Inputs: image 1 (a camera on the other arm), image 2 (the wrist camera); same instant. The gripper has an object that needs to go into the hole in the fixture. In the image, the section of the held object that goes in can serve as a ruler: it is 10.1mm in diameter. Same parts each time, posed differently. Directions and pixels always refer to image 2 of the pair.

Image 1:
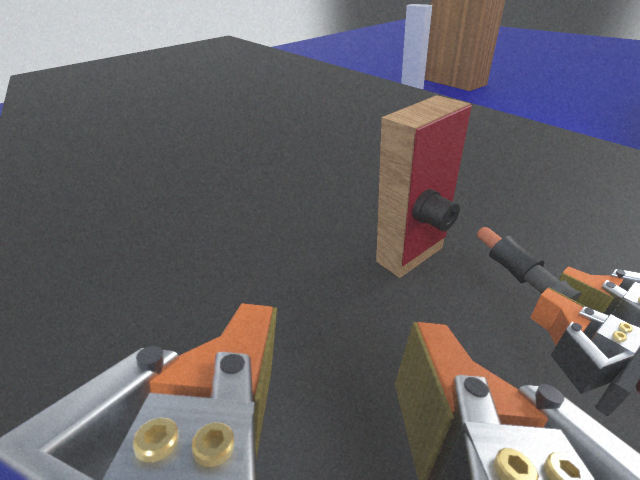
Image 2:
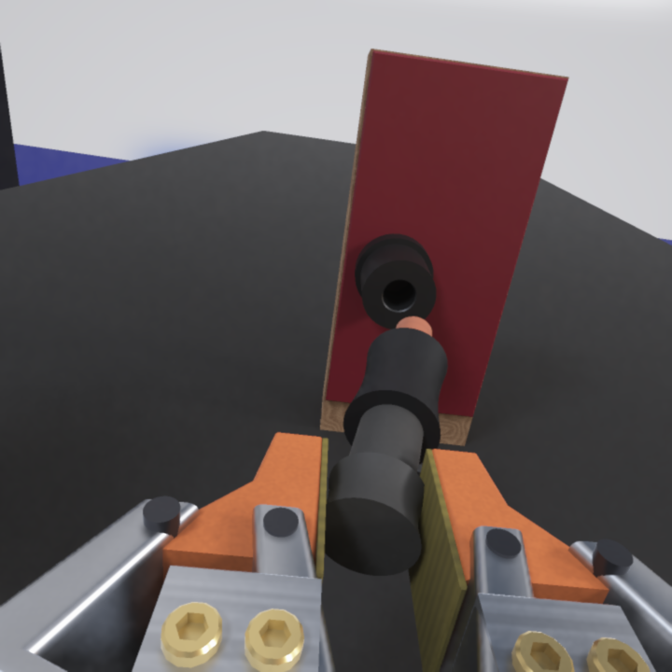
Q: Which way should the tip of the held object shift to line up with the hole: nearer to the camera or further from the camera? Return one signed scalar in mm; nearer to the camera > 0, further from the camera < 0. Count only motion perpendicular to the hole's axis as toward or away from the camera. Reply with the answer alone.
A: 0.7

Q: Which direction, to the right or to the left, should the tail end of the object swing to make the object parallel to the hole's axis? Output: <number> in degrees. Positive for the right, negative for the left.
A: 13
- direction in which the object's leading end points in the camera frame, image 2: [0.23, -0.47, 0.85]

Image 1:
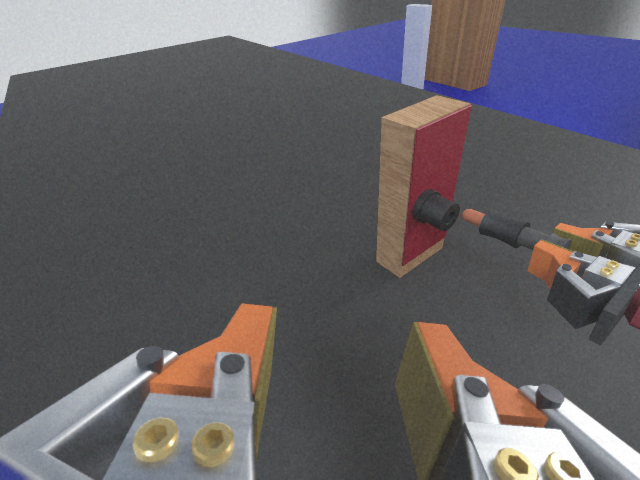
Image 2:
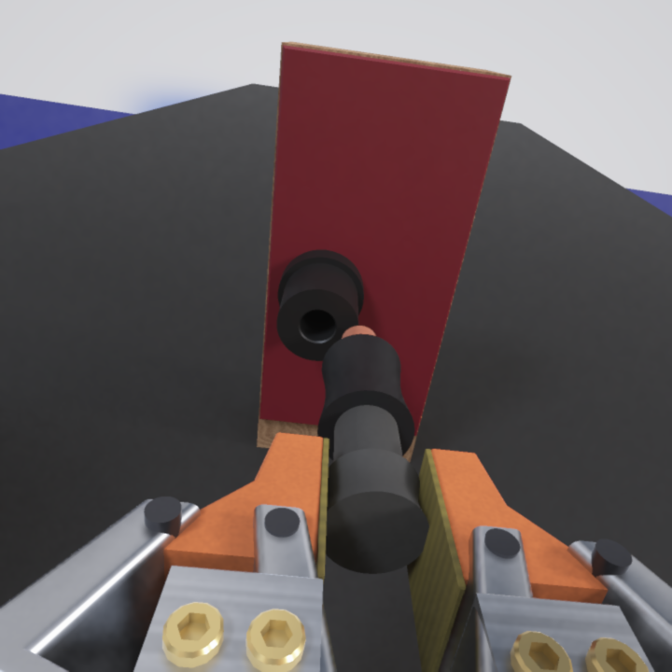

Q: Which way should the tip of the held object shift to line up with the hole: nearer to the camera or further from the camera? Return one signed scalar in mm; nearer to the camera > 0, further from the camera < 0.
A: 0.6

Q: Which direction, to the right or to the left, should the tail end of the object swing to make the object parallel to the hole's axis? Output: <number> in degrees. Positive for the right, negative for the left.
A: -1
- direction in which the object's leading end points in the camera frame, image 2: [0.00, -0.42, 0.91]

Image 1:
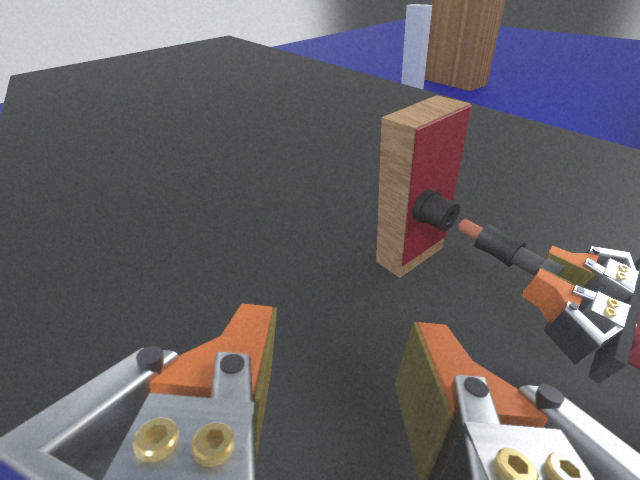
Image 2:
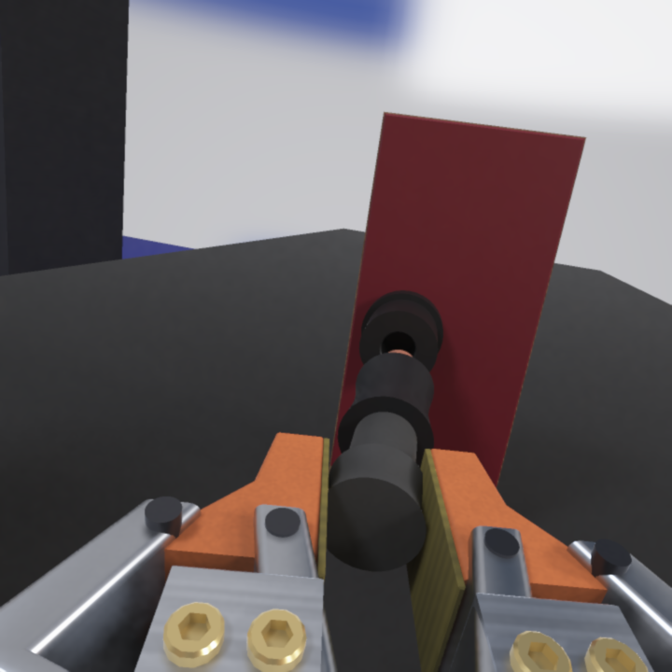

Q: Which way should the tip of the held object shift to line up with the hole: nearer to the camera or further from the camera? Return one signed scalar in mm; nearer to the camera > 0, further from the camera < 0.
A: 1.4
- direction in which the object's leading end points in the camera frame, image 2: [0.17, -0.30, 0.94]

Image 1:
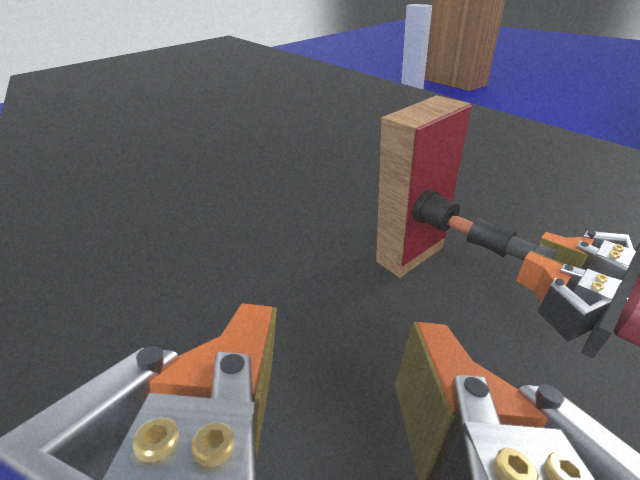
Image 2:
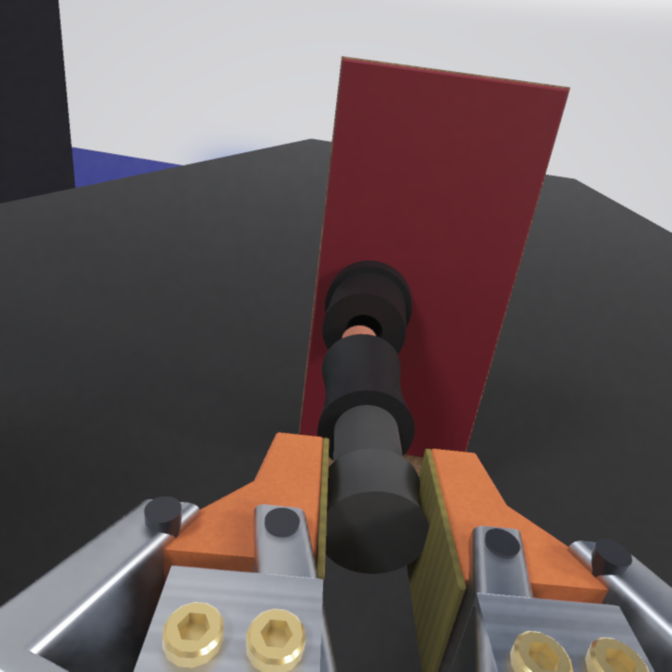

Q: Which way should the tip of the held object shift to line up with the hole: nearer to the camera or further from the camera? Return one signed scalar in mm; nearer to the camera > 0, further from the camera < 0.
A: 1.2

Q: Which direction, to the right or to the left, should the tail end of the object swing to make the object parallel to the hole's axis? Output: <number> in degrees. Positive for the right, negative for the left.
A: -7
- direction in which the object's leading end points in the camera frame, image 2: [0.00, -0.42, 0.91]

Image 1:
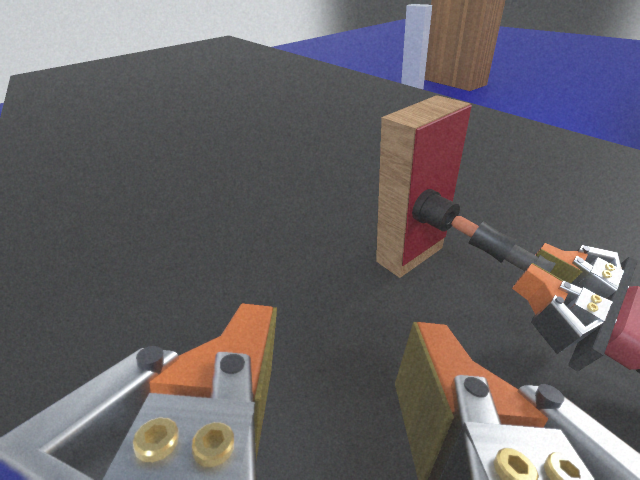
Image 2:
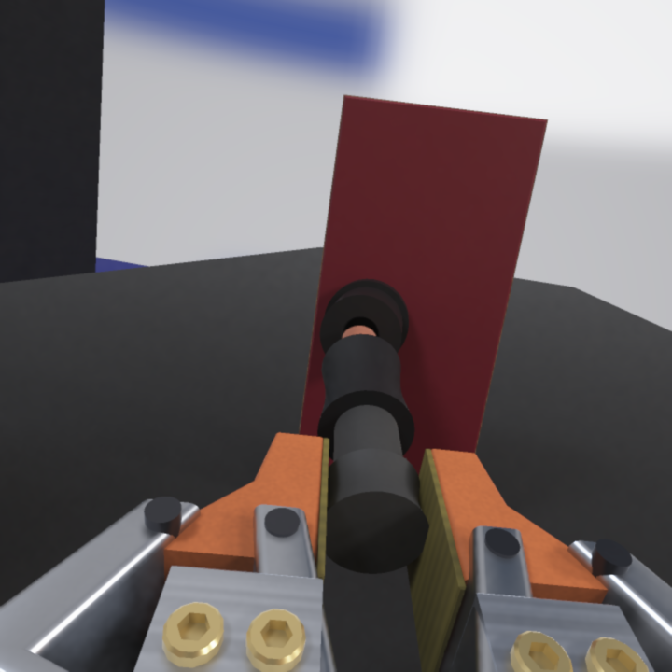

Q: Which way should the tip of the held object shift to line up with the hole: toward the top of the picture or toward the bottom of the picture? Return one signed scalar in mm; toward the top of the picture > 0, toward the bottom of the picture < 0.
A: 0.0

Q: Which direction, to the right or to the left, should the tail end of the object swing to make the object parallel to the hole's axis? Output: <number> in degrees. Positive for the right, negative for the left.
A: -7
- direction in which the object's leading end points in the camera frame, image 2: [0.00, -0.42, 0.91]
